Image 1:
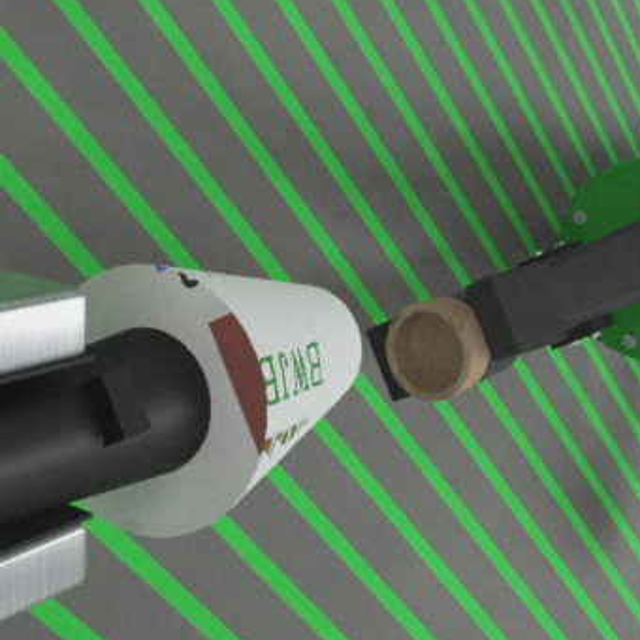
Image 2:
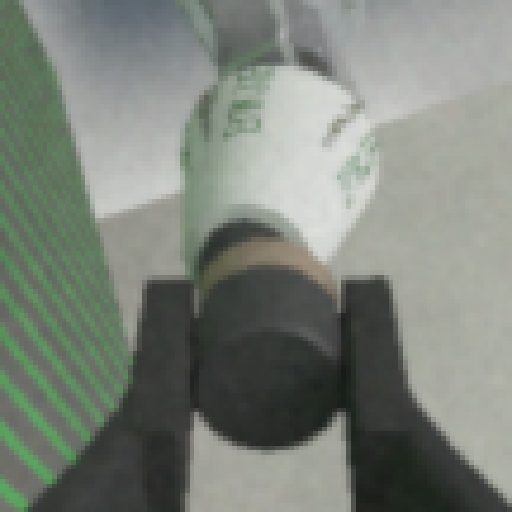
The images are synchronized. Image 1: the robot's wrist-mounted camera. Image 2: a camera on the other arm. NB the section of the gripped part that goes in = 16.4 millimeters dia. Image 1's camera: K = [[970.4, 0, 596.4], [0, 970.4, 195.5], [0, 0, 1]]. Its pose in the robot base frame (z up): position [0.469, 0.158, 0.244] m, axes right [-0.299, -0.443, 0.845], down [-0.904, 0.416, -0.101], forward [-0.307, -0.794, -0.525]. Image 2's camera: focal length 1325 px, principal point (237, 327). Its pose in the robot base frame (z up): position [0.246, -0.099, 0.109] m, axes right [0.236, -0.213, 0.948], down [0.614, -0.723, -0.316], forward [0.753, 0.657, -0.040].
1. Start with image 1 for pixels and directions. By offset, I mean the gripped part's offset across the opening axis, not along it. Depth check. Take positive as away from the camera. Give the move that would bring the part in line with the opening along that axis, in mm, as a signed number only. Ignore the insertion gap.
-5

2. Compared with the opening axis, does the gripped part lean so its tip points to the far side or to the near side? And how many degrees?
far side, 8°

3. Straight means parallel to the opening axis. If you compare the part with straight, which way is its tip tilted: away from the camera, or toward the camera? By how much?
Away from the camera, 8 degrees
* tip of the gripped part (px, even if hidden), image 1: (326, 339)
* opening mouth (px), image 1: (426, 352)
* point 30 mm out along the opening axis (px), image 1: (332, 390)
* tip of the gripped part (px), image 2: (241, 283)
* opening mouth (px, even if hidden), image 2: (267, 300)
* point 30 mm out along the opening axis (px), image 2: (266, 209)
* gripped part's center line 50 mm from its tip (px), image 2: (280, 153)
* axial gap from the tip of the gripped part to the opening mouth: 22 mm
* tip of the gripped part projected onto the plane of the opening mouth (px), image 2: (239, 353)
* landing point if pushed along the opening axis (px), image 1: (394, 317)

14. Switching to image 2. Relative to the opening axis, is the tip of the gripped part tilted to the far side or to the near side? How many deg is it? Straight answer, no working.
far side, 2°

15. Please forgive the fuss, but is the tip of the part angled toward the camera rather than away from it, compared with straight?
No

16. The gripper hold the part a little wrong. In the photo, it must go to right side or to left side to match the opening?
Right side

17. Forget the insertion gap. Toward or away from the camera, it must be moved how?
Toward the camera

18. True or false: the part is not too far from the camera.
False
